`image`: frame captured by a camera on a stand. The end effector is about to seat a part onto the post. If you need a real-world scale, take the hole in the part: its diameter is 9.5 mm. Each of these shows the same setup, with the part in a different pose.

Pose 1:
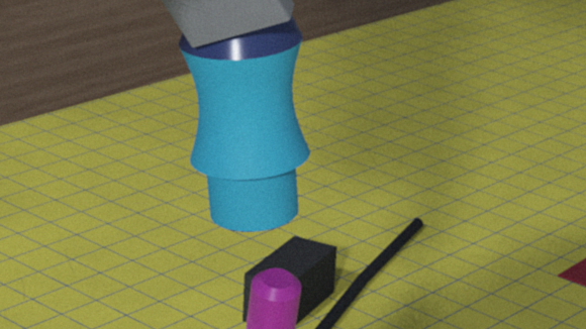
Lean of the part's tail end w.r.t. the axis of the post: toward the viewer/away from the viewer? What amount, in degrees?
away, 12.0°
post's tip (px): (277, 278)
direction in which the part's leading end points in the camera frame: [0.03, 0.91, 0.42]

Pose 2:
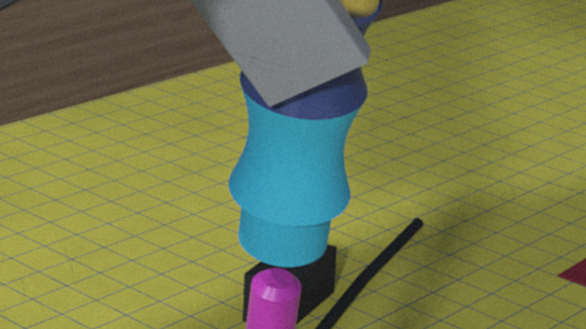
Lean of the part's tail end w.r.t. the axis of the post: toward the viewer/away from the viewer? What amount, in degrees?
0.0°
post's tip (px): (277, 278)
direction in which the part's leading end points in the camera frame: [-0.15, 0.79, 0.59]

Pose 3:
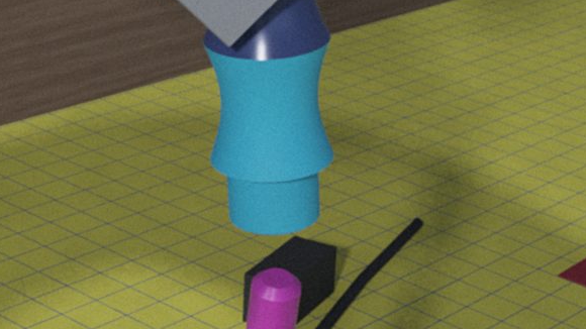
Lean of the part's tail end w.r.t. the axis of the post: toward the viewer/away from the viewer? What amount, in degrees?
away, 10.7°
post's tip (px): (277, 278)
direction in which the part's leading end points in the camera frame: [0.00, 0.90, 0.44]

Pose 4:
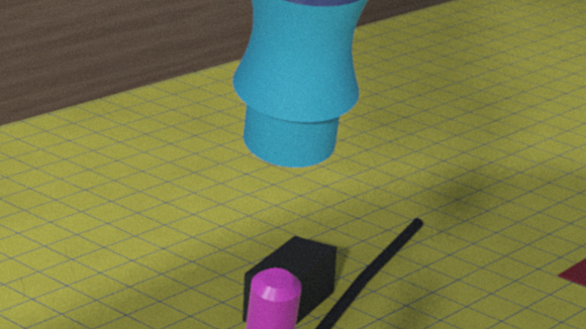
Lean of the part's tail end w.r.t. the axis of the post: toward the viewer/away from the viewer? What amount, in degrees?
toward, 0.3°
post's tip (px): (277, 278)
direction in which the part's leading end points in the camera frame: [-0.14, 0.79, 0.60]

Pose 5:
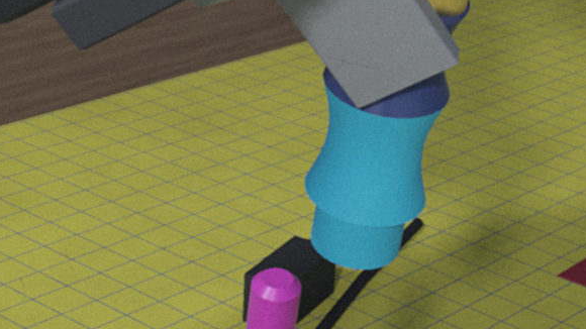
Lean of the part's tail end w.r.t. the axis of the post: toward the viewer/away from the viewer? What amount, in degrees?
away, 2.1°
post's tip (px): (277, 278)
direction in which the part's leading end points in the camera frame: [-0.18, 0.81, 0.56]

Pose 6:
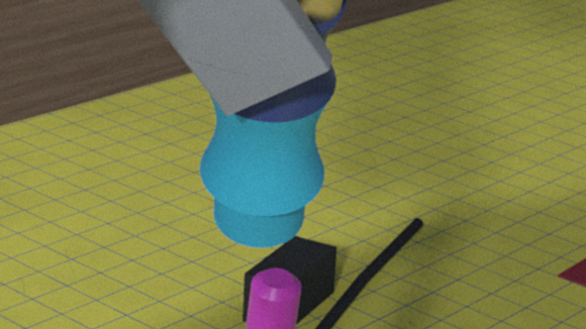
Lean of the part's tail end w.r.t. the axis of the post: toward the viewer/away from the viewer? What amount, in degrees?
toward, 10.2°
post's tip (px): (277, 278)
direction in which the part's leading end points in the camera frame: [-0.12, 0.67, 0.73]
